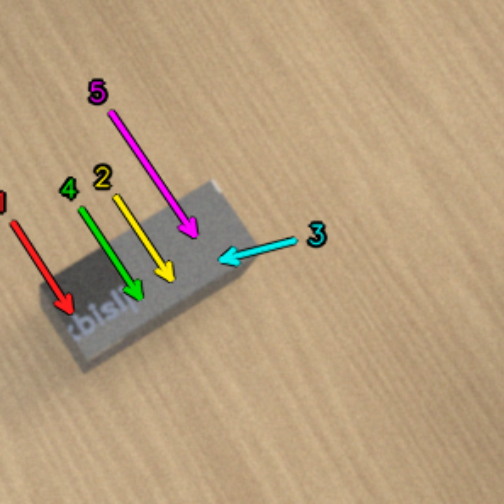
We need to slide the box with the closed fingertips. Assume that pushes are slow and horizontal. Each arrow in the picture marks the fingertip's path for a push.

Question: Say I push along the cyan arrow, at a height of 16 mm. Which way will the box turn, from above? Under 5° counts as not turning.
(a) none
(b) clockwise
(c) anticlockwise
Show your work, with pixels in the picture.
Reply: The push goes from (294, 240) to (222, 259).
In the picture, it goes mostly left.
The center of mass is at (145, 280).
The push's line passes through the center of mass.
Pushing left, through the center of mass, slides it with almost no turn.
Answer: a
